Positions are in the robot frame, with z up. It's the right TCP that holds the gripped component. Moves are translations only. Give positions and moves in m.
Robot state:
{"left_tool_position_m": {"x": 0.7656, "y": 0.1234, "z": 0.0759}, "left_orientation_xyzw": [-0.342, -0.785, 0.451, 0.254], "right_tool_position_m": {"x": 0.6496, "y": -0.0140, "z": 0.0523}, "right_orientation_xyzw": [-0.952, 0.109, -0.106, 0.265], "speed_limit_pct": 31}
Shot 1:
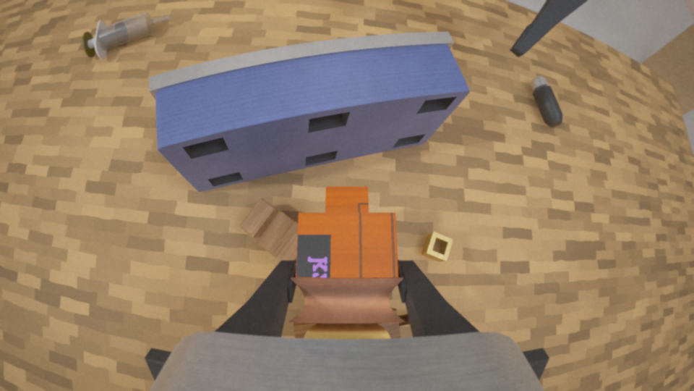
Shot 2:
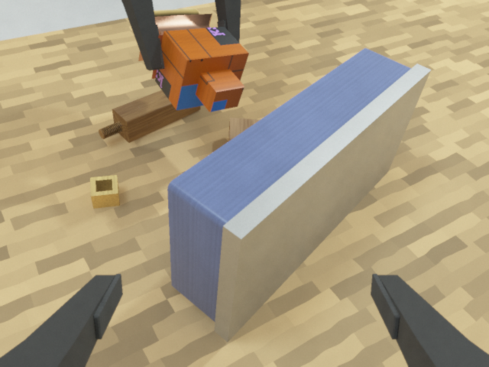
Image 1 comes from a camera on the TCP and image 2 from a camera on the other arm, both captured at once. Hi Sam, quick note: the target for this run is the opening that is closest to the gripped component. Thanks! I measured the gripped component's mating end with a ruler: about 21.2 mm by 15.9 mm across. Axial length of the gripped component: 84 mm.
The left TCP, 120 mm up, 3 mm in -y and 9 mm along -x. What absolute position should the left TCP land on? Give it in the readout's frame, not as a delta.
{"x": 0.7566, "y": 0.1204, "z": 0.1959}
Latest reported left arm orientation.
[-0.342, -0.785, 0.451, 0.254]
